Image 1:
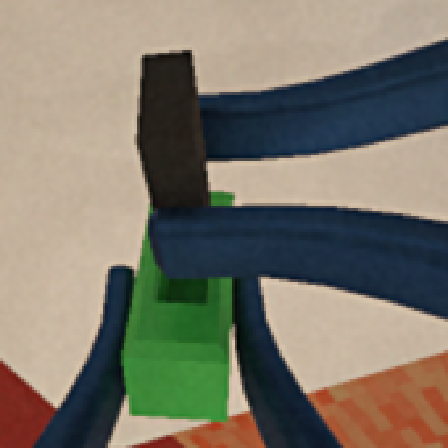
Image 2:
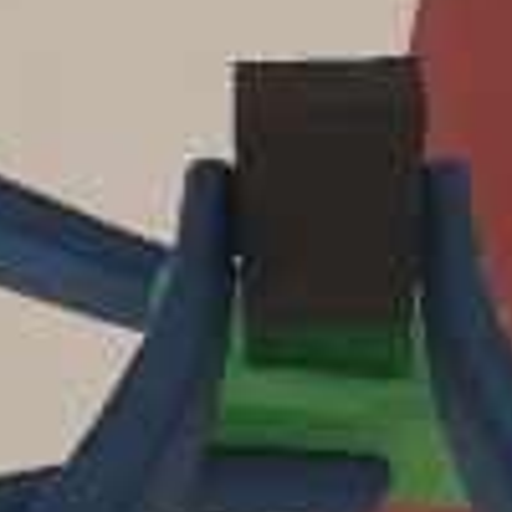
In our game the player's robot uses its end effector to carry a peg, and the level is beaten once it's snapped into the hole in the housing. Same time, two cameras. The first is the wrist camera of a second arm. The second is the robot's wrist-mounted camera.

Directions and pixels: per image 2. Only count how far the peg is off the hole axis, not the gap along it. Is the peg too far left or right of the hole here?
left

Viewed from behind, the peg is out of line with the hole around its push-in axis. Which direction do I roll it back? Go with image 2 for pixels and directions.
Clockwise

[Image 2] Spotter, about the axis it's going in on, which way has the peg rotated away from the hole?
Counterclockwise

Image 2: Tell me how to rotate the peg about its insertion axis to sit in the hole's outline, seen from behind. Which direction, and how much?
Clockwise, 4 degrees

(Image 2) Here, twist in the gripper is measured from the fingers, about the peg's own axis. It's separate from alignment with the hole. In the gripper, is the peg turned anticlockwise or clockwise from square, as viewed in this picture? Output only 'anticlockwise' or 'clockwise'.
anticlockwise

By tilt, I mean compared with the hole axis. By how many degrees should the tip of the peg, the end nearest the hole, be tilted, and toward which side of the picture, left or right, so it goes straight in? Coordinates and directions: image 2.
10° to the left

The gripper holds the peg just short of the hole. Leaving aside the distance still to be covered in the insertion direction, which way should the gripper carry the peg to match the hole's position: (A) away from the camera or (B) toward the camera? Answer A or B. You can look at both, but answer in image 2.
A

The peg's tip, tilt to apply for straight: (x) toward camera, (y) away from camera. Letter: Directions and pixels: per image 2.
y

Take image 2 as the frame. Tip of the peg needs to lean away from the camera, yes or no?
Yes

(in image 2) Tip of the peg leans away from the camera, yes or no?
No
